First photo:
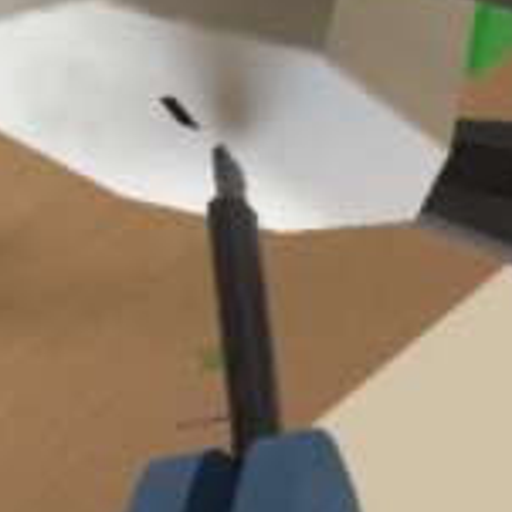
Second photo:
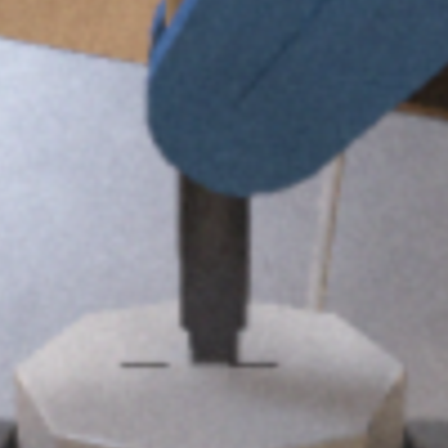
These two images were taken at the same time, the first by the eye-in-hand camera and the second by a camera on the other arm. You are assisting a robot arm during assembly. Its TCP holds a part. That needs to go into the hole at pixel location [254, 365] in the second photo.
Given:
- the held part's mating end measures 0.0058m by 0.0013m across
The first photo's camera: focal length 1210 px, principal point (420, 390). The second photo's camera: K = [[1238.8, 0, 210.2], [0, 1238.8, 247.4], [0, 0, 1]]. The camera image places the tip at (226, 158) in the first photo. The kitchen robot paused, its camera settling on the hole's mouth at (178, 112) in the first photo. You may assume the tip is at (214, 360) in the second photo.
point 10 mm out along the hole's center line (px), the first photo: (154, 215)
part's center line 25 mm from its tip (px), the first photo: (256, 415)
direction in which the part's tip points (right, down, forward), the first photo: [-0.15, -0.95, 0.28]
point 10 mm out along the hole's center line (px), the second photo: (255, 287)
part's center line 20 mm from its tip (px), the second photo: (214, 223)
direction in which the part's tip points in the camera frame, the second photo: [0.00, 0.79, 0.61]
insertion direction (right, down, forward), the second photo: [0.00, 0.94, 0.33]
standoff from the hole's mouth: 2.0 mm
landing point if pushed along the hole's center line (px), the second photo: (214, 376)
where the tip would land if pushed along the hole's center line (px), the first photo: (230, 138)

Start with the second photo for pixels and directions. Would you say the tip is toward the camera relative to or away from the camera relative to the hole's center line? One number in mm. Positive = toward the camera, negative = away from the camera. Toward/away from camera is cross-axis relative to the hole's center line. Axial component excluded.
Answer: 3.4

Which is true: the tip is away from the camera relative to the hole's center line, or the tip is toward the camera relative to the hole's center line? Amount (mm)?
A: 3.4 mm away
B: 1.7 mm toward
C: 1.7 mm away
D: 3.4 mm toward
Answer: D

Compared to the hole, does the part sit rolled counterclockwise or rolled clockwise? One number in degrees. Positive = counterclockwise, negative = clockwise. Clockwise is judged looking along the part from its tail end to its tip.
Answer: 0

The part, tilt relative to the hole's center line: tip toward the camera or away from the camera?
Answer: away

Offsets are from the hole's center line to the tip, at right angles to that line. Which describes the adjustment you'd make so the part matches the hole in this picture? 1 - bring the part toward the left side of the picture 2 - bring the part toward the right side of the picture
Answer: 2

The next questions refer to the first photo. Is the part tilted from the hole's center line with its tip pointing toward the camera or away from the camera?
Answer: away
